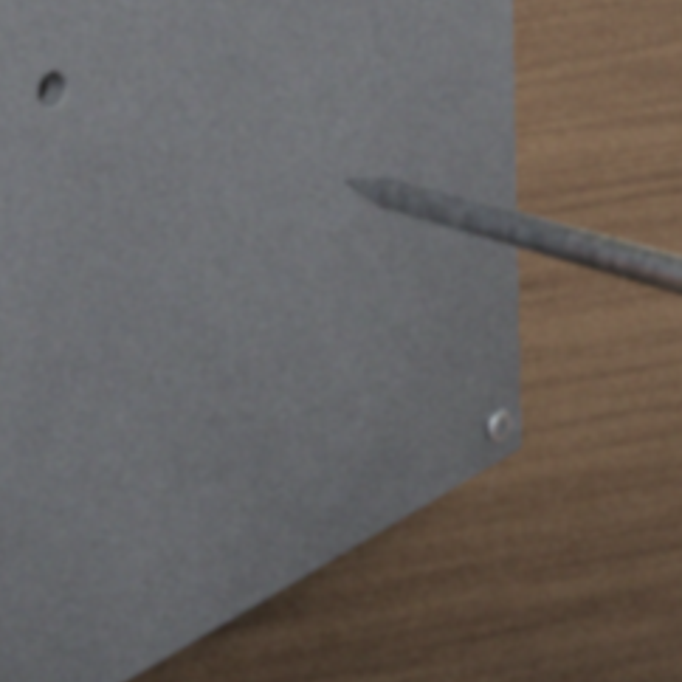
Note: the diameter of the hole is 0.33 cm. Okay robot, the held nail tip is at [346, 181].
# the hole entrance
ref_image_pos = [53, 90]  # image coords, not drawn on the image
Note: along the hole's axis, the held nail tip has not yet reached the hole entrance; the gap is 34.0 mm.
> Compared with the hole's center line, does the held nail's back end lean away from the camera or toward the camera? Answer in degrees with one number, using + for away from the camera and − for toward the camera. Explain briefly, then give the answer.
If it were straight, the held nail would be seen about 52° from end-on
It's seen about 52° from end-on
Its back end leans 52 - 52 = 0°
Answer: 0

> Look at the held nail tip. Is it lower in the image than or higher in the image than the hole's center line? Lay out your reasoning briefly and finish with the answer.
Tip at [346, 181], hole at [53, 90]
Gap along the axis ≈ 34.0 mm
Pushed straight in, it lands at [53, 99]
Its miss has a component of 8.9 px down in the image
Scale that way ≈ 10.81 px/mm
Offset = 8.9 / 10.81 = 0.8 mm
Answer: Lower

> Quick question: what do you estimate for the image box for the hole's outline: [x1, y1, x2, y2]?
[39, 72, 66, 107]

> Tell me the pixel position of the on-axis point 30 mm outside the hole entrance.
[303, 158]

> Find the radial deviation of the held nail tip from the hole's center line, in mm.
0.9 mm
